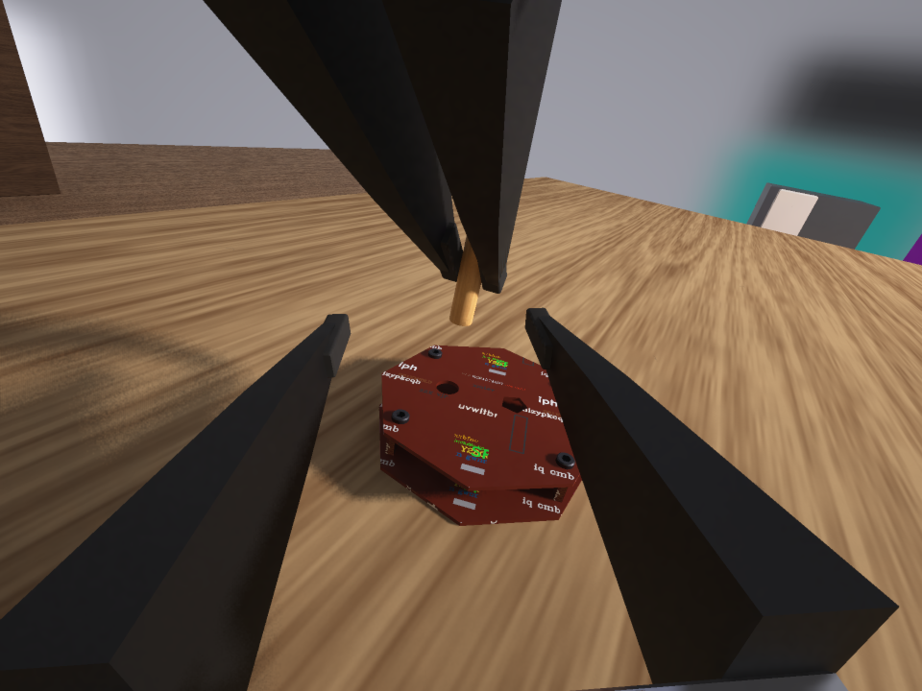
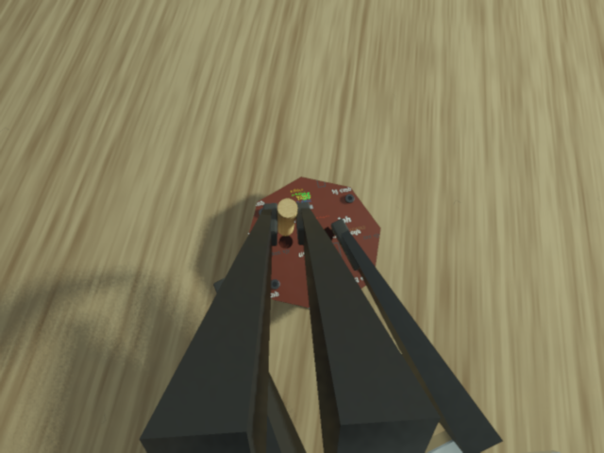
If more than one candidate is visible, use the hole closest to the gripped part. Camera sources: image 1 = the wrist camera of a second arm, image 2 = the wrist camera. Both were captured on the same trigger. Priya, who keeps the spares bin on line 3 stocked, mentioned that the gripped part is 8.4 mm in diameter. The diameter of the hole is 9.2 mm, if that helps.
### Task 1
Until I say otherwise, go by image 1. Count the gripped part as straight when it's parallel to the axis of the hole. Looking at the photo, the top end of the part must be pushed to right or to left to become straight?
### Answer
left

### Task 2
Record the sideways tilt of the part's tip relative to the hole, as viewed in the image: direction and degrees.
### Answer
Left, 2°

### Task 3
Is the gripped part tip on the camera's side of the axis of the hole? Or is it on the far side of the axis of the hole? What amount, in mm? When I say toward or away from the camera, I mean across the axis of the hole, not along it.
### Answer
0.6 mm to the far side
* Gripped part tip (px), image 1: (460, 320)
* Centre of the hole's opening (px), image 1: (447, 387)
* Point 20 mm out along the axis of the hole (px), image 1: (455, 343)
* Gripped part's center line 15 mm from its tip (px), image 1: (469, 282)
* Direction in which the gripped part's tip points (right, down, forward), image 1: [-0.20, 0.84, 0.50]
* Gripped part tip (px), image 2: (285, 228)
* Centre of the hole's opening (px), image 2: (285, 241)
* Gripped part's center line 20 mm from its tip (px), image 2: (286, 216)
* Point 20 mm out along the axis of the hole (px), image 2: (285, 233)
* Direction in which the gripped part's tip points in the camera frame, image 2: [-0.08, 0.27, 0.96]
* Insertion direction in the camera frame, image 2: [-0.04, 0.27, 0.96]
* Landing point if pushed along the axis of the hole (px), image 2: (286, 240)
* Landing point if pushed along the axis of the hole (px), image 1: (448, 386)

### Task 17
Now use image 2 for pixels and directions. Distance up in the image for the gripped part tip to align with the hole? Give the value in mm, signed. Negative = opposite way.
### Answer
-0.7
